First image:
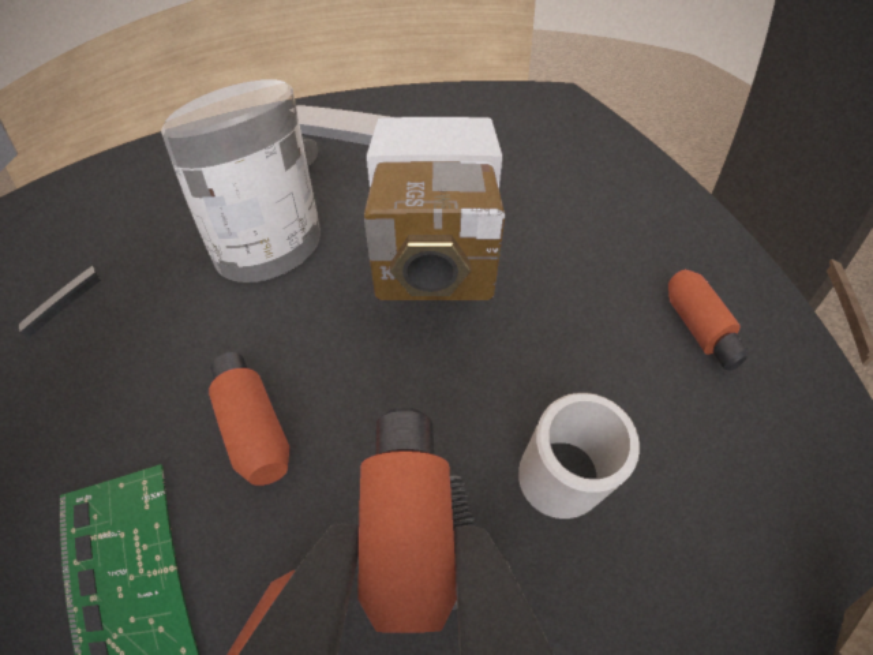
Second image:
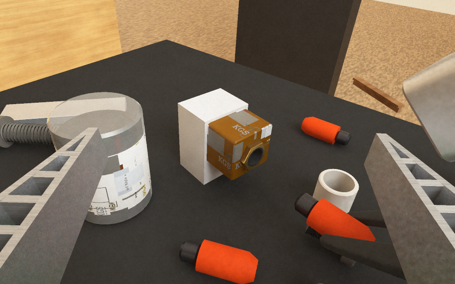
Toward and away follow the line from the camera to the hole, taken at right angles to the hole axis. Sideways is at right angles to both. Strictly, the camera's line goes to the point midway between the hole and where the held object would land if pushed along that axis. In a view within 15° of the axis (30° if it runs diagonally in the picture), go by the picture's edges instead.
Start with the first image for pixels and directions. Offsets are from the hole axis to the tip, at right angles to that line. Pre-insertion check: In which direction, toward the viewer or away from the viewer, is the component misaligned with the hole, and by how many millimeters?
Away from the viewer, 5 mm

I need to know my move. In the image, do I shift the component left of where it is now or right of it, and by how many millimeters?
Right of it, 6 mm

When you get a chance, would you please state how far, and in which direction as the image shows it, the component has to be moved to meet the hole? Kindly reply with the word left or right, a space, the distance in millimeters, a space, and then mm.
right 6 mm

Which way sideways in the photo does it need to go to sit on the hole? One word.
right

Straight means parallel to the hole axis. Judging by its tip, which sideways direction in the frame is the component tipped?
Left
